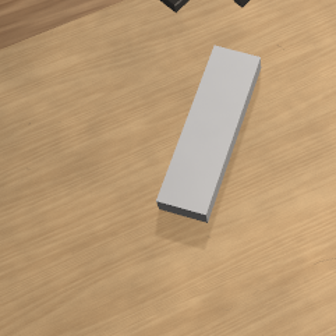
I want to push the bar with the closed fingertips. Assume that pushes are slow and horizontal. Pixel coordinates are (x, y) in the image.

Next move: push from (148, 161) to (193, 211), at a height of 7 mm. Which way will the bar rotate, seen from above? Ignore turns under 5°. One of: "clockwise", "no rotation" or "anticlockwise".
anticlockwise
